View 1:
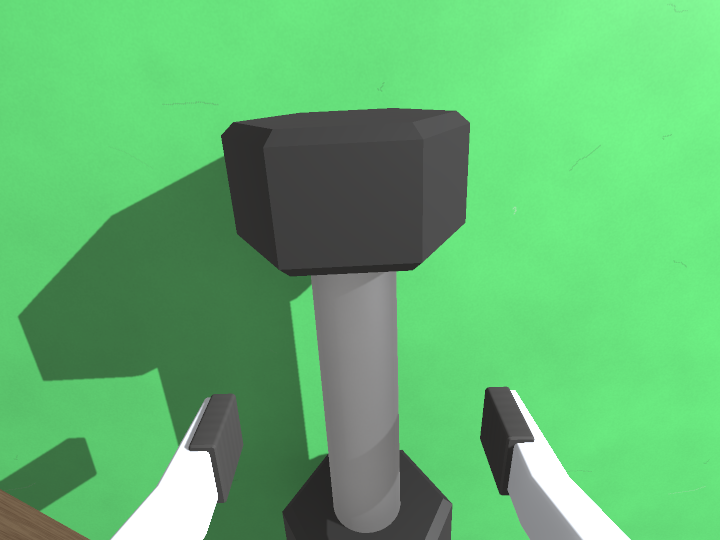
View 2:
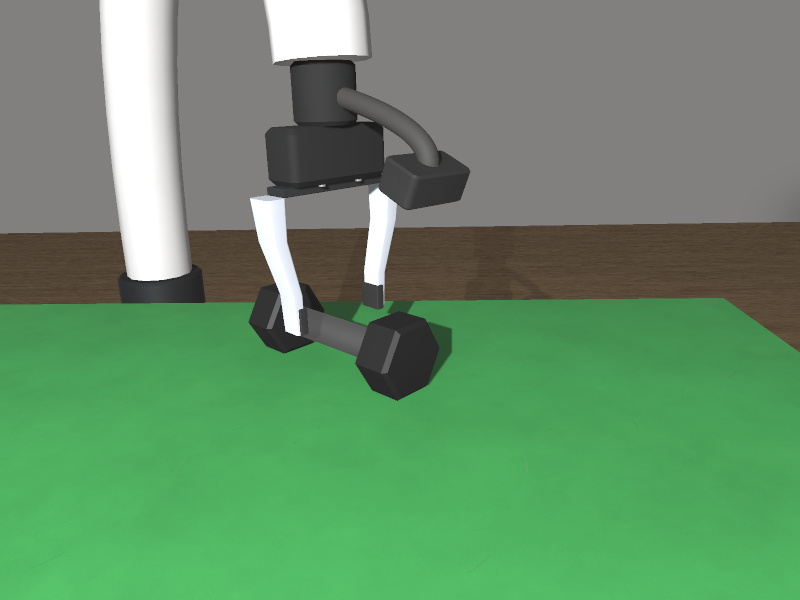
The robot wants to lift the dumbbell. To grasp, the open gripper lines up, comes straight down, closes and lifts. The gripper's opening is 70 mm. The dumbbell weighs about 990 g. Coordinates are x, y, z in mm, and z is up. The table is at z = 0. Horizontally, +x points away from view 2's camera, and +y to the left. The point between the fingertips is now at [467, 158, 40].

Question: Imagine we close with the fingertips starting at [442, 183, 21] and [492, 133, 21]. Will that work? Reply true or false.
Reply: true
